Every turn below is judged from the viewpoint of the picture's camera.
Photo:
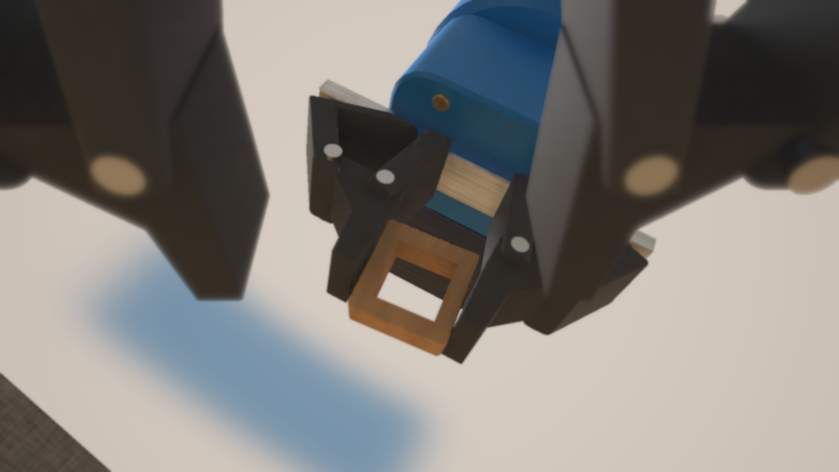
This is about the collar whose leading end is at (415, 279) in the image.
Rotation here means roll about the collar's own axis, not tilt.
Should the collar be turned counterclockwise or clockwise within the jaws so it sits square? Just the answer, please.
clockwise
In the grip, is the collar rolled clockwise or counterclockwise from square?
counterclockwise
